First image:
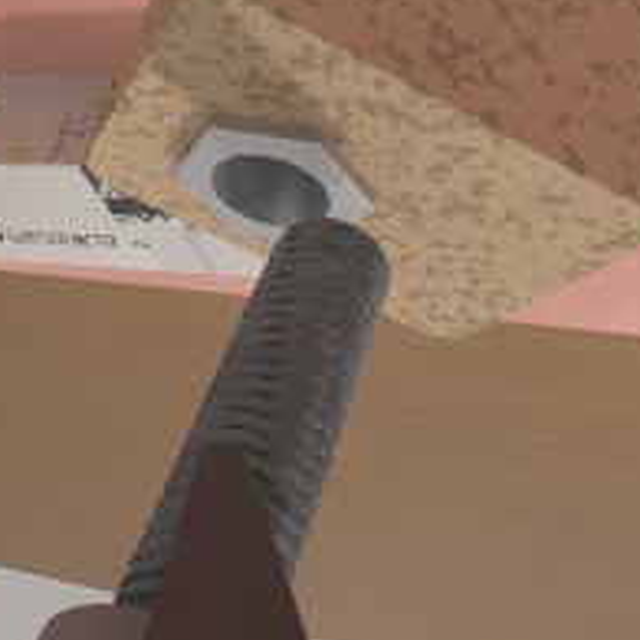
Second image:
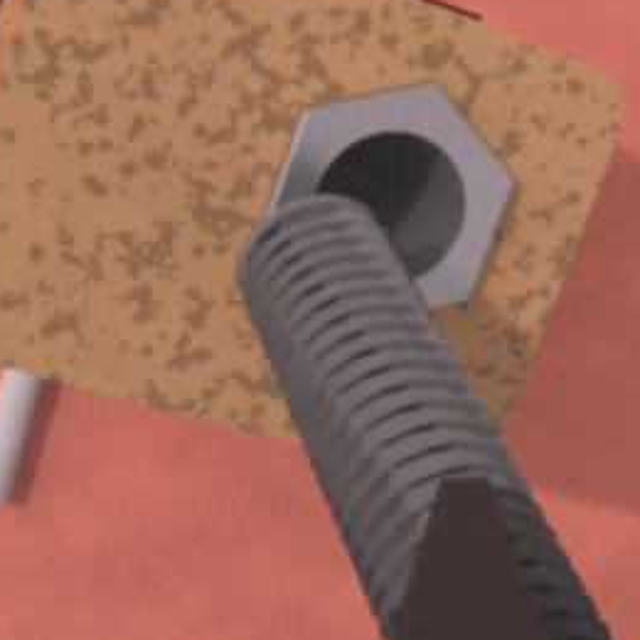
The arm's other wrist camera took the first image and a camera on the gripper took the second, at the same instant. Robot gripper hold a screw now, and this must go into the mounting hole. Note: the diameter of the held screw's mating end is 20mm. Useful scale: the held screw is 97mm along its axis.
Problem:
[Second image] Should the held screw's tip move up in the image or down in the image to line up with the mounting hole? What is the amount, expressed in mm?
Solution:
Up, 2.2 mm
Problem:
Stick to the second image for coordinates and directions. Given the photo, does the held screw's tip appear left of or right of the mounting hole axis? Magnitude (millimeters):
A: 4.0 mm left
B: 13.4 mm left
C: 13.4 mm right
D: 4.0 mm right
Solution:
B
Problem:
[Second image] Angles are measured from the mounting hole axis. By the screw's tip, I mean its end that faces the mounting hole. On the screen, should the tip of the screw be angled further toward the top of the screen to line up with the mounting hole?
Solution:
No
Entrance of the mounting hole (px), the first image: x=270, y=192
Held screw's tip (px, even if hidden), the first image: x=332, y=263
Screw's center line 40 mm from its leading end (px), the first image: x=263, y=441
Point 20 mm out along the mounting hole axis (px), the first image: x=239, y=293
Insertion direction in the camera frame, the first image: [0.28, -0.86, 0.44]
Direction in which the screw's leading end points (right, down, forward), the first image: [0.32, -0.63, 0.71]
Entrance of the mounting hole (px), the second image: x=390, y=209
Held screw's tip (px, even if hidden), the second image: x=311, y=257
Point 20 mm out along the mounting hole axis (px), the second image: x=434, y=249
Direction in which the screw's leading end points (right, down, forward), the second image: [-0.35, -0.59, 0.73]
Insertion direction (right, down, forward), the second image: [-0.30, -0.29, 0.91]
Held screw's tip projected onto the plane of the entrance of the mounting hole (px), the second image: x=292, y=233
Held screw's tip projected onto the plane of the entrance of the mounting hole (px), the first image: x=347, y=205
